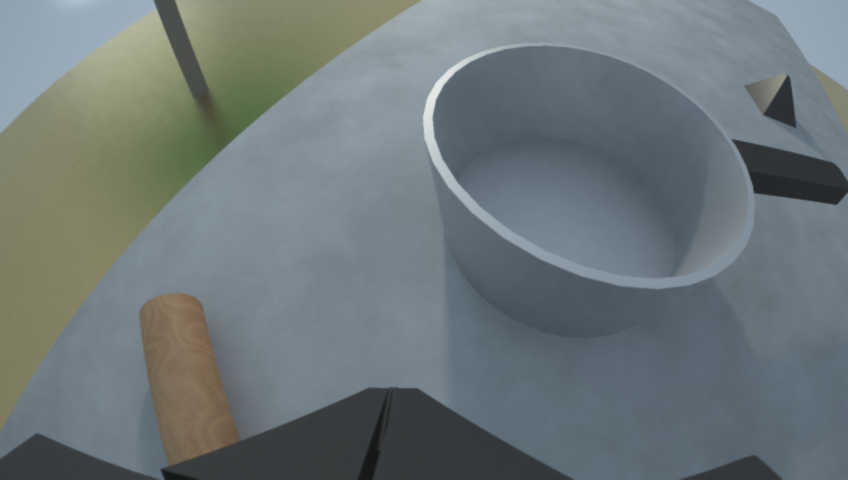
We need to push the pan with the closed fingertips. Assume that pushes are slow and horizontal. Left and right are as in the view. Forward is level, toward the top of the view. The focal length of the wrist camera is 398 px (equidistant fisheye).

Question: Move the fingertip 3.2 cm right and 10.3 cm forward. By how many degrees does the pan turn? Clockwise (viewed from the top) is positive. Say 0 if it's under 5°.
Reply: 24
